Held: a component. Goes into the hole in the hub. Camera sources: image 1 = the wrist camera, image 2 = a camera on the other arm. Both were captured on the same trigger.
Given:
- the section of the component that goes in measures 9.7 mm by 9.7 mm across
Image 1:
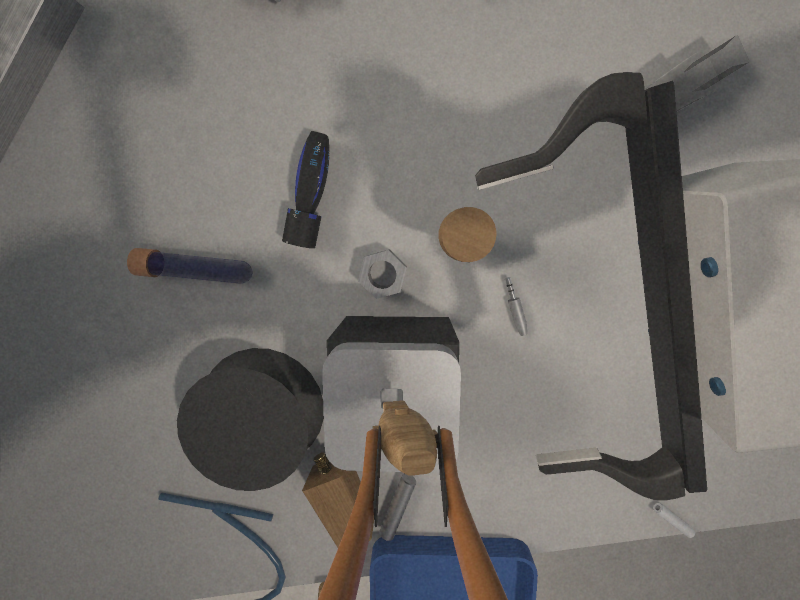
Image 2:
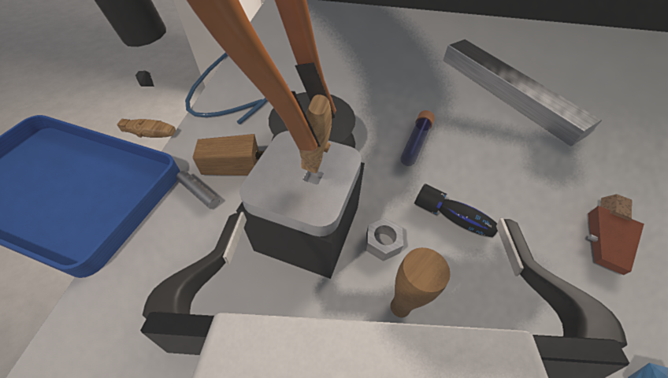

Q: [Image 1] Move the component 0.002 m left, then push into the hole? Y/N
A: No. Swing the component's back end 9° left and 11° away from the camera, pivoting on its tip. Then make that move, and push it straight in.
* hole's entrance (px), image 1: (391, 399)
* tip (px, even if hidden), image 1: (394, 412)
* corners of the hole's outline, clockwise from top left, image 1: (381, 388), (402, 389), (402, 409), (381, 409)
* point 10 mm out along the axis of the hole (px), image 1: (390, 408)
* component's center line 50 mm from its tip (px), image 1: (416, 459)
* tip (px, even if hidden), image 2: (311, 164)
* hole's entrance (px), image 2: (313, 176)
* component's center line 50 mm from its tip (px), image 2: (318, 108)
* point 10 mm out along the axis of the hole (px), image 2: (312, 165)
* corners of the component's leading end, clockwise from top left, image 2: (306, 154), (321, 160), (316, 173), (300, 168)
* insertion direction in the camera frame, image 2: [-0.02, 0.60, 0.80]
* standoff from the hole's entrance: 0.013 m
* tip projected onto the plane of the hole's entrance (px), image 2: (312, 178)
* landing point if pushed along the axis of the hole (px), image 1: (395, 398)

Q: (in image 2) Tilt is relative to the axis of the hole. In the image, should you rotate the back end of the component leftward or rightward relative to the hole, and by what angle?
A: Leftward, 5°
